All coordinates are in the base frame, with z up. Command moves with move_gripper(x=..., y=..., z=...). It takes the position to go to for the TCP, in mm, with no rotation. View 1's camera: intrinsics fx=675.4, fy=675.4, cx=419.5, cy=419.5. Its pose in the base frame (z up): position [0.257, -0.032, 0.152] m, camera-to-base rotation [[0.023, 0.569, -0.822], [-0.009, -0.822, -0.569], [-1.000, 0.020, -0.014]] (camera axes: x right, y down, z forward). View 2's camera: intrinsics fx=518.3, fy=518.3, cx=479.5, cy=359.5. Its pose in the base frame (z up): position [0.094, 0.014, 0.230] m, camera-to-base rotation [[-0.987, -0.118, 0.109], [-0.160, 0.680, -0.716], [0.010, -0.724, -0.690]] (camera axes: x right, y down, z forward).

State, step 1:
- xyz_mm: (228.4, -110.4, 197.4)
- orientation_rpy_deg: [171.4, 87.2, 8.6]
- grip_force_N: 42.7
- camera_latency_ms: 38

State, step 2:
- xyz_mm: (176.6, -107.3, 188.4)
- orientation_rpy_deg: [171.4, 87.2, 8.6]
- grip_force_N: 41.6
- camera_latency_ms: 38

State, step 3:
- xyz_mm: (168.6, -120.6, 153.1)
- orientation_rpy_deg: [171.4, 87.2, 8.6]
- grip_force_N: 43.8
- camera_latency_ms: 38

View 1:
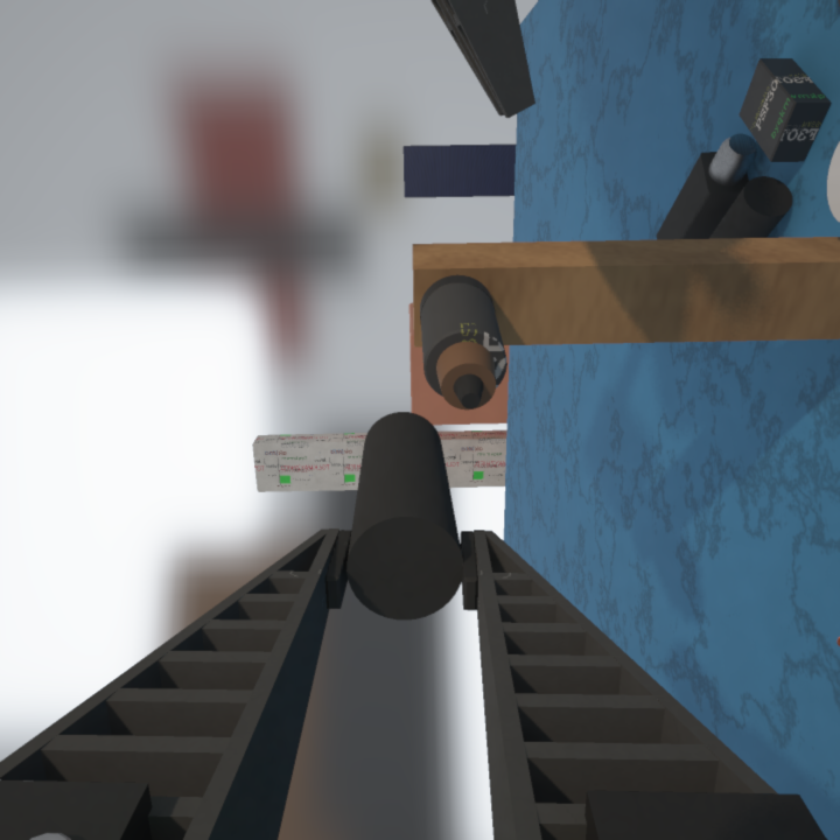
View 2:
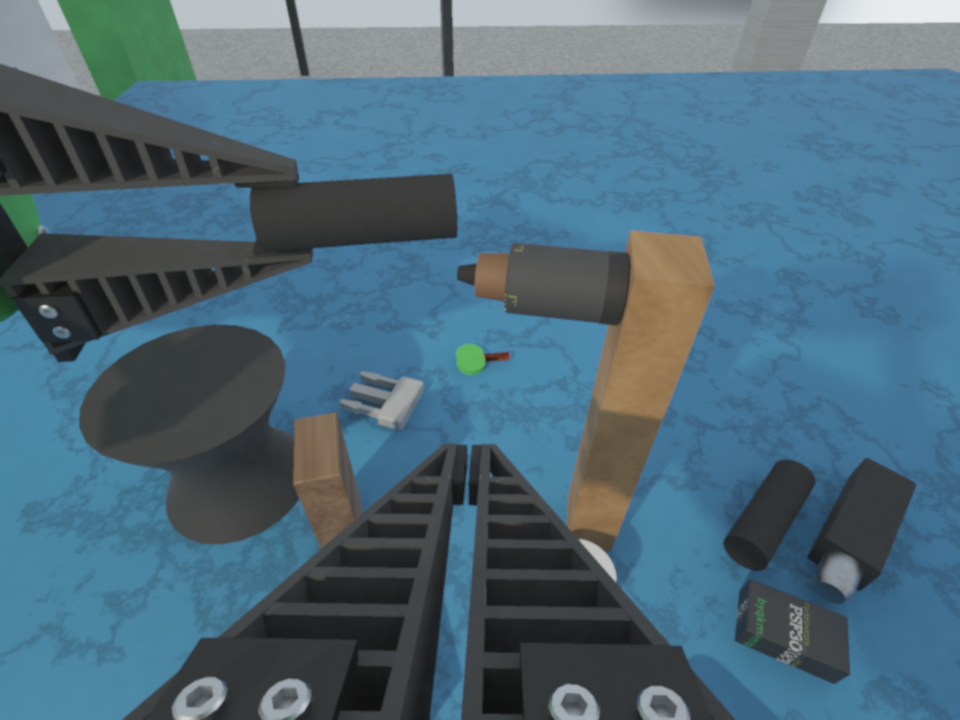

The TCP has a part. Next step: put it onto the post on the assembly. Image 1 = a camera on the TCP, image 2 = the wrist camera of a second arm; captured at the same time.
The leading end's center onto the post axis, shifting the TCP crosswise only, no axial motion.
move_gripper(x=168.6, y=-109.1, z=136.5)

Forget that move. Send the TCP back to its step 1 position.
move_gripper(x=228.4, y=-110.4, z=197.4)
